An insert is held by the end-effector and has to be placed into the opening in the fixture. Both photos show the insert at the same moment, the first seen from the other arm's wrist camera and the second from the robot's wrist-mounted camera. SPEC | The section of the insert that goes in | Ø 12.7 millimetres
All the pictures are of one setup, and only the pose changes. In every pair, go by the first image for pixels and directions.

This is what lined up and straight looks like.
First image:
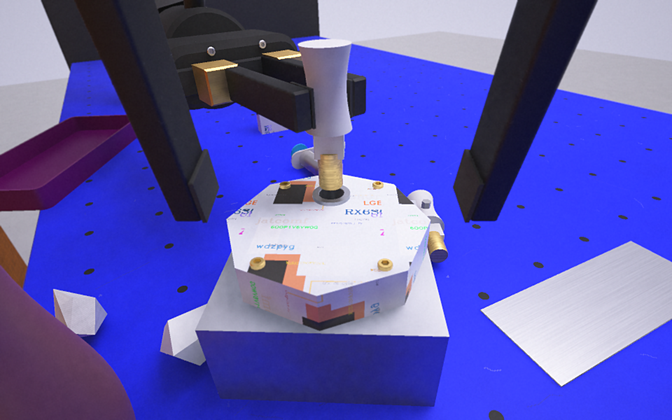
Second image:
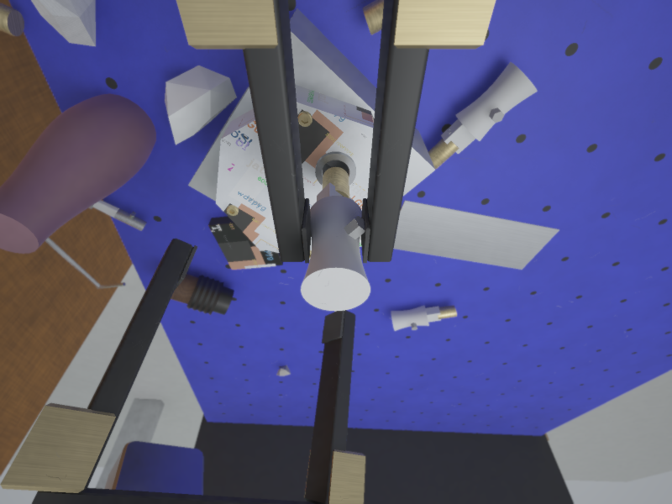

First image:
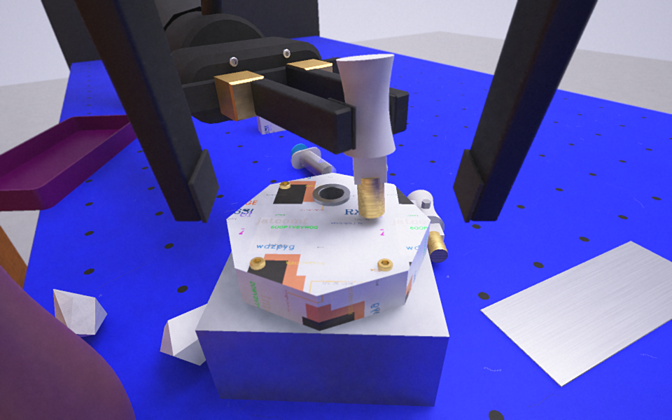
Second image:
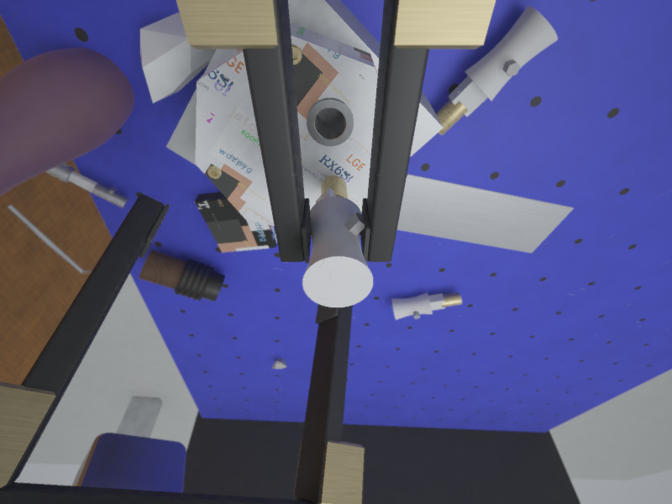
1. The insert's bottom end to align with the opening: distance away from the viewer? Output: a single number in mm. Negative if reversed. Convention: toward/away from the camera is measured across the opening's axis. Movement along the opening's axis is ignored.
23

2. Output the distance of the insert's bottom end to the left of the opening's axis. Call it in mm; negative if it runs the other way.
-20

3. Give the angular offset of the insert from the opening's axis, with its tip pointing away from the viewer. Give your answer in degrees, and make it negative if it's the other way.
-6

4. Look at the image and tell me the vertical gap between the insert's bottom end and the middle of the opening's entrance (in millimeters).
2 mm

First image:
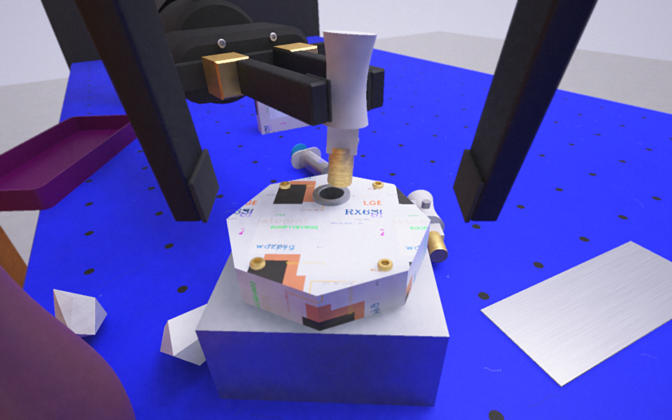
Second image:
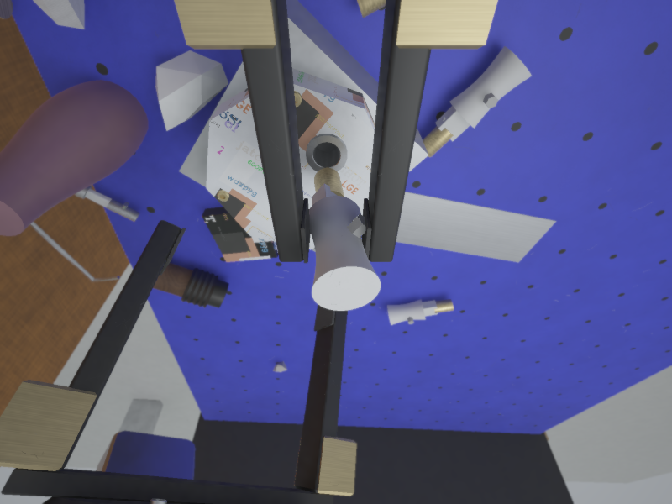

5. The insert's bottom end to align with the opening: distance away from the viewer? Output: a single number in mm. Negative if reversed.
6

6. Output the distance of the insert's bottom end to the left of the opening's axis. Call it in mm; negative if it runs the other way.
-5

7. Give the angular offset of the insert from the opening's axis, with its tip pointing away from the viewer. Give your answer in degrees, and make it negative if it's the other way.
-4

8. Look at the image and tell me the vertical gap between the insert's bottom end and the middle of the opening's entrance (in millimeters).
9 mm

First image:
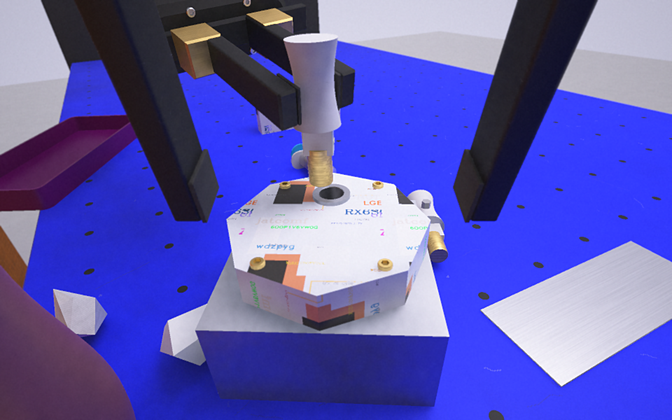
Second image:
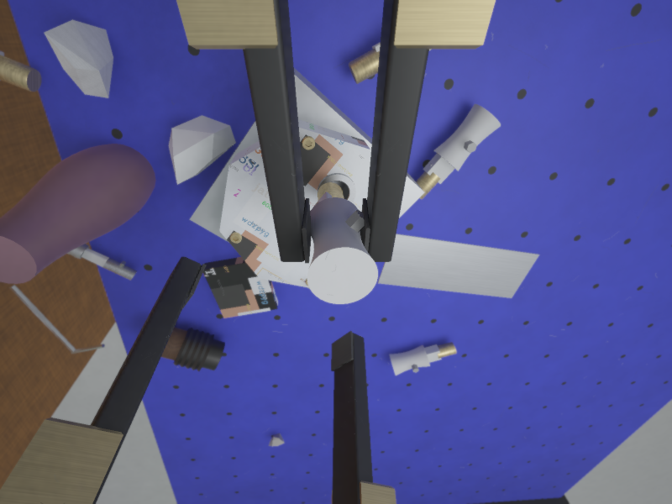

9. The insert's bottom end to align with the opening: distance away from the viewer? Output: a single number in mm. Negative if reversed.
0

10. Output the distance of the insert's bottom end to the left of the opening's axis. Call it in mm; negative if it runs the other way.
5

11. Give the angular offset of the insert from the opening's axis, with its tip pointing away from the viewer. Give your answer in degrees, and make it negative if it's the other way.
1

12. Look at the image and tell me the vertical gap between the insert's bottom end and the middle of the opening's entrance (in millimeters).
7 mm

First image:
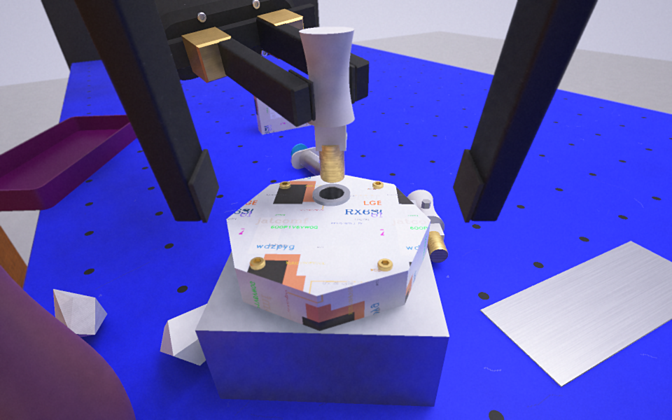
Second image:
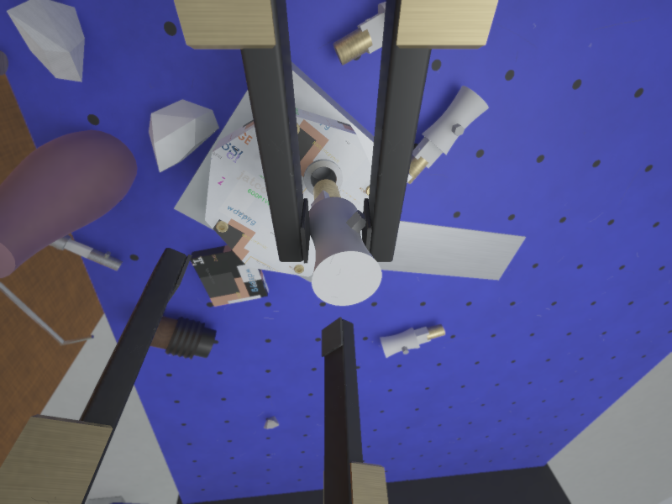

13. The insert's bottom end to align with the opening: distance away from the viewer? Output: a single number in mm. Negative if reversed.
1

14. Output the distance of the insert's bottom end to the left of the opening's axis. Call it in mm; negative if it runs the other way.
-1

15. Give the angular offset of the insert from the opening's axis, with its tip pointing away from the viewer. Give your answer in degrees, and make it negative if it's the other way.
0

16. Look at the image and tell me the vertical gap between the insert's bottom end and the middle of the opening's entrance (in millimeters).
10 mm

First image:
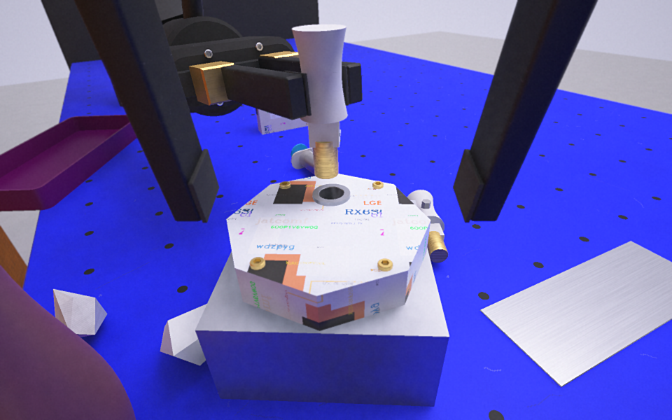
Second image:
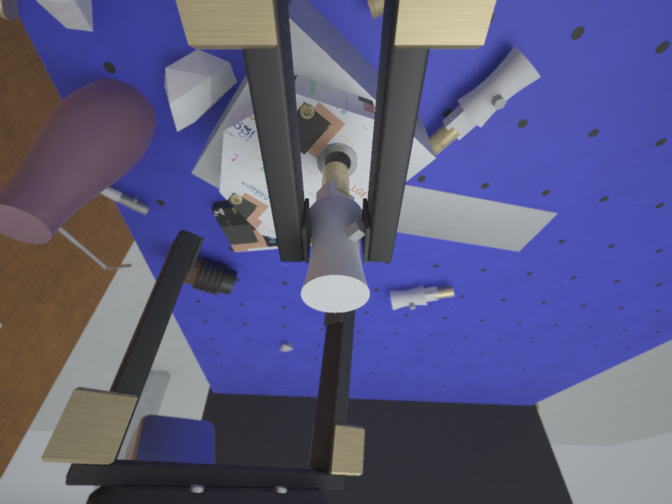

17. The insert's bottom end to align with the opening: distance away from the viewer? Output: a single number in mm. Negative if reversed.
-1

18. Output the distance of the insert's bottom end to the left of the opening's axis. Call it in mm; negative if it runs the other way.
2

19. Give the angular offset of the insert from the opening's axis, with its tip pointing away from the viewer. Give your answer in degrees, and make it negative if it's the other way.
0

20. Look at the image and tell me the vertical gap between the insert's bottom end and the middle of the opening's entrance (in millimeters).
11 mm
